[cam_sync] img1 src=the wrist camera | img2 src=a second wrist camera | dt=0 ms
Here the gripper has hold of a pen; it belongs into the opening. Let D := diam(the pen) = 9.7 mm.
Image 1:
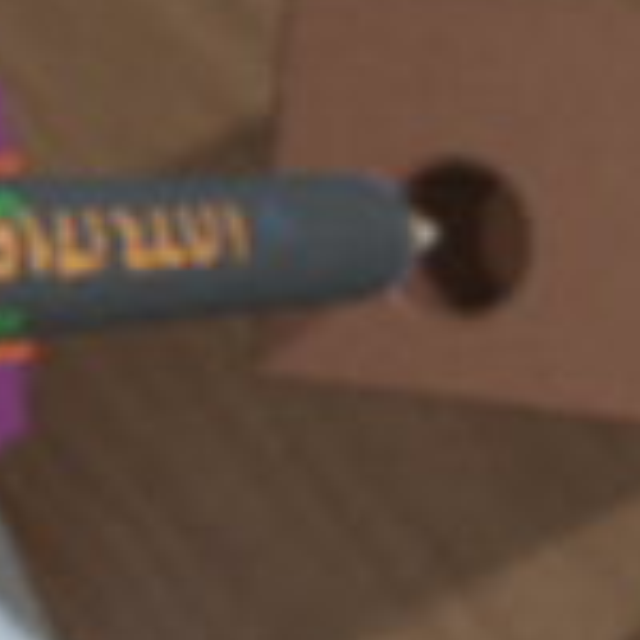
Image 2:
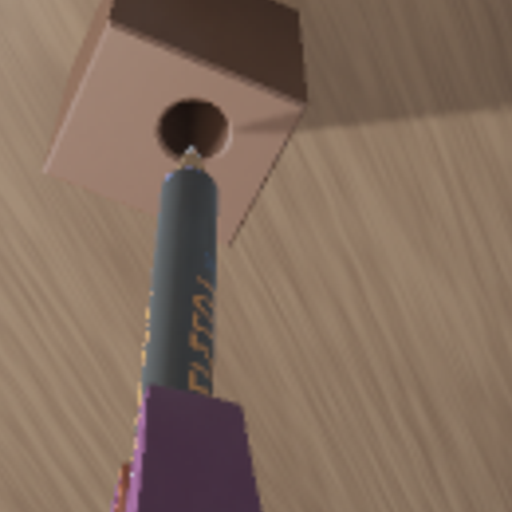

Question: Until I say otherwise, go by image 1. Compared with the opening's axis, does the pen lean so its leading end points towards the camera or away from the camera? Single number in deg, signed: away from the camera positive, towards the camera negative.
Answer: -0.2
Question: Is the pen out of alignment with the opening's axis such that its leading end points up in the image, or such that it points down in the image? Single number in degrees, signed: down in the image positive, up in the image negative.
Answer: 0.0
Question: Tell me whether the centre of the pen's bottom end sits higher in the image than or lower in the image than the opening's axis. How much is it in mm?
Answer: Higher, 0.7 mm
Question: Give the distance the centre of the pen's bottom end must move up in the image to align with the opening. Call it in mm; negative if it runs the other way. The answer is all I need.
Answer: -0.7
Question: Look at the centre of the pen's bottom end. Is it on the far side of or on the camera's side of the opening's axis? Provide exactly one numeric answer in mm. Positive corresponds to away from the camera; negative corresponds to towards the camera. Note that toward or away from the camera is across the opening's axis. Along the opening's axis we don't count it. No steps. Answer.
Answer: 0.0
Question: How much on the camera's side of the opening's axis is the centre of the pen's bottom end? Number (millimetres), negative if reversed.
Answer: 0.0
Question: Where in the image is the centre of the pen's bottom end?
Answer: (427, 233)
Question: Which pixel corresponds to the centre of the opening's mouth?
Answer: (449, 241)
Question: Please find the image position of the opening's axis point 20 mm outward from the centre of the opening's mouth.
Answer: (359, 247)
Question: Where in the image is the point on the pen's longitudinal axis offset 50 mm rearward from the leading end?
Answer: (156, 249)
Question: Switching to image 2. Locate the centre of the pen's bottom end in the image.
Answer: (192, 148)
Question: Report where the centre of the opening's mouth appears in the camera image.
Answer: (194, 132)
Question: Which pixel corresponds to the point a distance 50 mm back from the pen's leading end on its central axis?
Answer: (181, 311)
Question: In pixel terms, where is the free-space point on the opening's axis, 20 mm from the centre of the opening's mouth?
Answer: (190, 186)
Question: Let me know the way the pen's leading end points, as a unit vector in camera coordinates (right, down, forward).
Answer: [0.00, -0.53, 0.85]
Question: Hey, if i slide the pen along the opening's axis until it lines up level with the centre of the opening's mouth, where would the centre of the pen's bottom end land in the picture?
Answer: (193, 135)
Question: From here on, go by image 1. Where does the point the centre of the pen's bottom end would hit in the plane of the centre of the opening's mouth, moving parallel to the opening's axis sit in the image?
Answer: (449, 232)
